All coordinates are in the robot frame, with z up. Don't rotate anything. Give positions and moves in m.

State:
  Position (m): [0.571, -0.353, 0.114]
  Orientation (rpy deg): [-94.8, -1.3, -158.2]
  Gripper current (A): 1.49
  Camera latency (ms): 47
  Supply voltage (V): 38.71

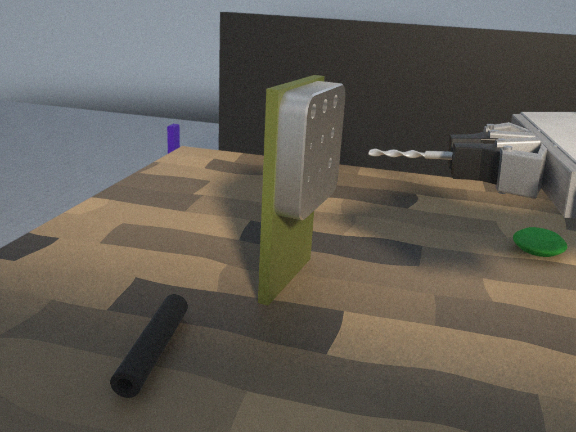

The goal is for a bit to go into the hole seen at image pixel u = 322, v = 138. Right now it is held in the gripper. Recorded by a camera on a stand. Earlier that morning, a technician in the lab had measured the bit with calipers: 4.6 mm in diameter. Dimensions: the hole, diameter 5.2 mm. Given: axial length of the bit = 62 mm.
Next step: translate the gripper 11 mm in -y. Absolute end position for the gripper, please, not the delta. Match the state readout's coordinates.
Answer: [0.571, -0.364, 0.114]
